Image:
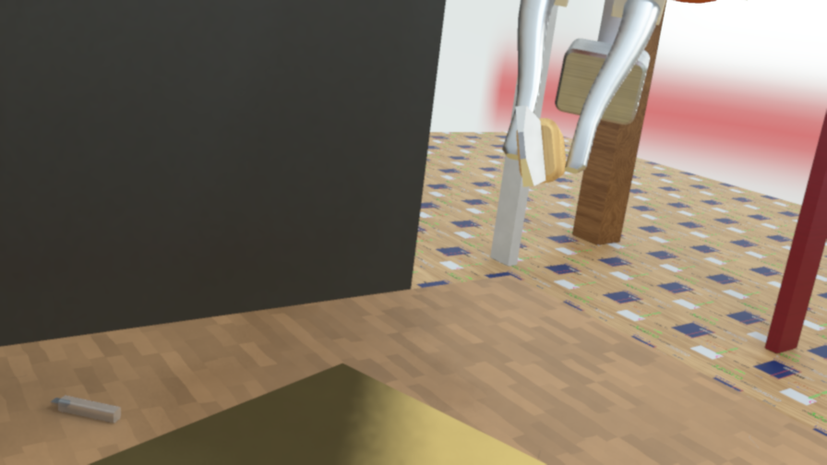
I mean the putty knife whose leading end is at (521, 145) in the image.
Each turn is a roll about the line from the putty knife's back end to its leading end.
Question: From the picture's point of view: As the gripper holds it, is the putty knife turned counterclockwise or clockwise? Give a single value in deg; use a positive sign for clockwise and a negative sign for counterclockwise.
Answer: -19
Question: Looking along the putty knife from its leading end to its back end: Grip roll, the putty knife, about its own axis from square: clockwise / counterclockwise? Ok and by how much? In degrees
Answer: counterclockwise, 19°
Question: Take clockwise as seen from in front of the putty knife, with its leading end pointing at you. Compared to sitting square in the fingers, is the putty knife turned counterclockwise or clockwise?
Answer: counterclockwise
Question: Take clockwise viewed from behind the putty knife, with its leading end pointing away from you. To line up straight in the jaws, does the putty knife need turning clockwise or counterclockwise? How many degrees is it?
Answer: counterclockwise, 19°
